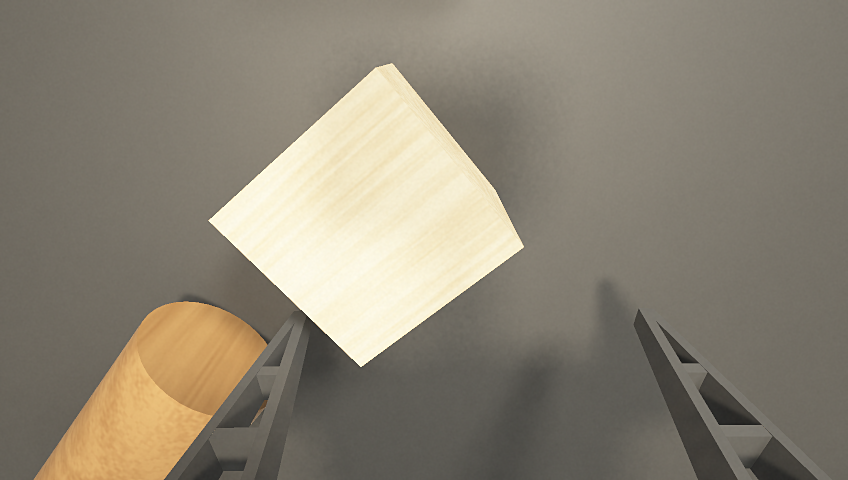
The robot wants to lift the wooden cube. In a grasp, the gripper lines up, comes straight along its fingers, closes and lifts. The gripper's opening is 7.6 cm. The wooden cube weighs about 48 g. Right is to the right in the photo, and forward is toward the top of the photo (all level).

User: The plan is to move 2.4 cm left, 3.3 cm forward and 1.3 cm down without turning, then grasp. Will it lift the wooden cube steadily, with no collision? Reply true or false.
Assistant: true

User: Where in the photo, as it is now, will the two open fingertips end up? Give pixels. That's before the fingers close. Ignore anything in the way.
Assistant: [208, 167] and [532, 163]

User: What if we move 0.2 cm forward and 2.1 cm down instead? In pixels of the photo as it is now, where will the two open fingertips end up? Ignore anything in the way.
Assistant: [326, 272] and [605, 270]

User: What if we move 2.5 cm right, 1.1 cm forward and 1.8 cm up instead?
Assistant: [414, 315] and [814, 312]
